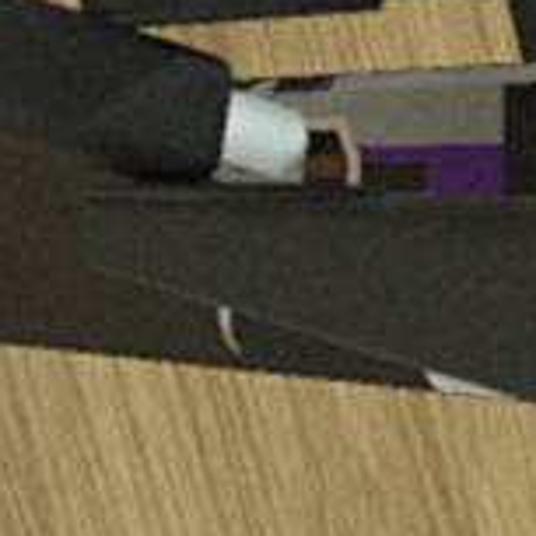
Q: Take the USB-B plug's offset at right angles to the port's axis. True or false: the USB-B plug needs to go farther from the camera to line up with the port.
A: True

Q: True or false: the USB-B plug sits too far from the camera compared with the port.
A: False

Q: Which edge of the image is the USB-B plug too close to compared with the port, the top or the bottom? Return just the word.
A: top

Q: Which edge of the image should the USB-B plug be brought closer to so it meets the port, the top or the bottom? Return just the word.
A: bottom

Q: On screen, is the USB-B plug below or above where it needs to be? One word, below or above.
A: above

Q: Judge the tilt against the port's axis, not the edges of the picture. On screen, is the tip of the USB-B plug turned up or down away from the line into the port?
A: down

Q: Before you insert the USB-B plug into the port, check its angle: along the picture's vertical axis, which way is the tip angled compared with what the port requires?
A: Down

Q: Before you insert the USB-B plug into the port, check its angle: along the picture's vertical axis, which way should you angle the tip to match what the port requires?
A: Up

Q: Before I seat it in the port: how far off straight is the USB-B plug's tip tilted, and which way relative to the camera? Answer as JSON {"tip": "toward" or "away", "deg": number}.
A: {"tip": "toward", "deg": 4}
